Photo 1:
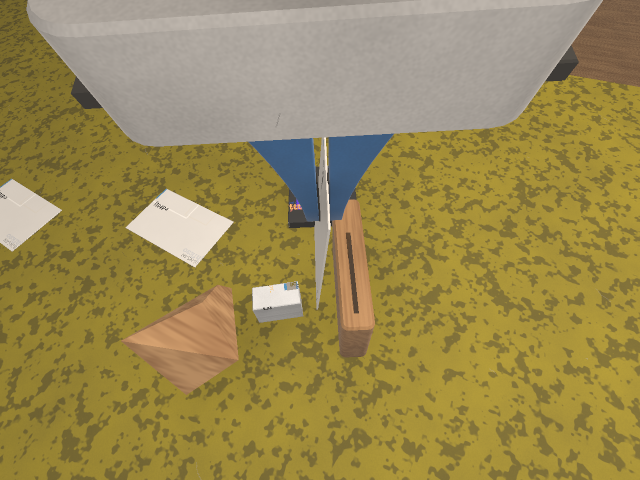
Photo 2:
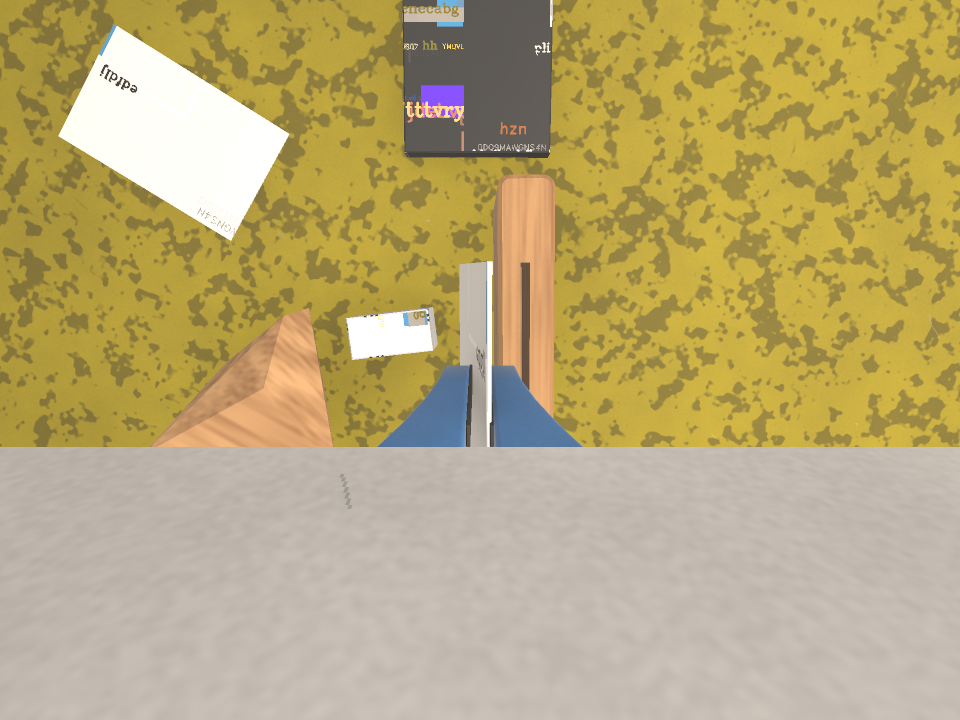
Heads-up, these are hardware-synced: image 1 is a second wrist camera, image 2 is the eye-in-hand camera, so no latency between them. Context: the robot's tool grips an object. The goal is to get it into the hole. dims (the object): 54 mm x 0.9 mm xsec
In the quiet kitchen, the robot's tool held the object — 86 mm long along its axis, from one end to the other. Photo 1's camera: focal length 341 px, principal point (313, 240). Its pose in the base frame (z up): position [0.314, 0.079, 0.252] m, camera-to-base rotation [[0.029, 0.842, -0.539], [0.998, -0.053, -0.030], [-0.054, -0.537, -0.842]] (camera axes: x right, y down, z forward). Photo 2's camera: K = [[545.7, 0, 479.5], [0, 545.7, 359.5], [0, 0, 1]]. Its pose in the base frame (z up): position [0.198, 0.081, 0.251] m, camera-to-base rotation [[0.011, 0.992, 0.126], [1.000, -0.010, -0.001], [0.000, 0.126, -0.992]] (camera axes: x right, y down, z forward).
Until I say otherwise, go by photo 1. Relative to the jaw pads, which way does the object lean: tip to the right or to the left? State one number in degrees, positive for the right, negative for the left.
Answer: -5
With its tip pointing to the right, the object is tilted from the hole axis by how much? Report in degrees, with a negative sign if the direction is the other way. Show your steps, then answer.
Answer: Tip at (316, 266)
50 mm back along its center line: (320, 221)
If it were straight, that would be at (311, 218)
The difference has a component of 9.8 px to the right
At about 2.06 px/mm, that's 9.8 / 2.06 = 4.8 mm
Its back end leans asin(4.8 / 50) = 6° that way, so its tip points to the left
Answer: -6
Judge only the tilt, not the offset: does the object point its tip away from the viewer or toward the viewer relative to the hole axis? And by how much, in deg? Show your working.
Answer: Tip at (316, 266)
50 mm back along its center line: (320, 221)
If it were straight, that would be at (311, 218)
The difference has a component of 3.2 px toward the viewer
At about 1.68 px/mm, that's 3.2 / 1.68 = 1.9 mm
Its back end leans asin(1.9 / 50) = 2° that way, so its tip points away from the viewer
Answer: Away, 2°
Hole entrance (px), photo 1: (351, 270)
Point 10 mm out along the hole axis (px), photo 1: (352, 262)
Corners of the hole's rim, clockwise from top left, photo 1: (345, 232), (350, 232), (359, 313), (353, 313)
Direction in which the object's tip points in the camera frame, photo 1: [-0.04, 0.50, 0.86]
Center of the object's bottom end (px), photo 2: (461, 346)
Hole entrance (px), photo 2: (525, 344)
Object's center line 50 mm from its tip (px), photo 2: (473, 374)
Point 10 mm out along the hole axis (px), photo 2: (527, 347)
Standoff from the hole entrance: 6.1 mm
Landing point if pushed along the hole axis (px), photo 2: (461, 344)
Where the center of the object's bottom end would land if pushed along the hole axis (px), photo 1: (316, 271)
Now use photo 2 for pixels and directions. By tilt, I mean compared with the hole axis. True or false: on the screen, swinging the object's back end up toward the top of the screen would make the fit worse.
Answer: False
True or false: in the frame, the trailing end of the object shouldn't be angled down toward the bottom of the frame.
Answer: True
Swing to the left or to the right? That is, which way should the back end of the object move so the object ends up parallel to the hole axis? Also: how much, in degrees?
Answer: Left, 5°
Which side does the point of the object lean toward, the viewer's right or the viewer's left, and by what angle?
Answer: The viewer's left, 5°
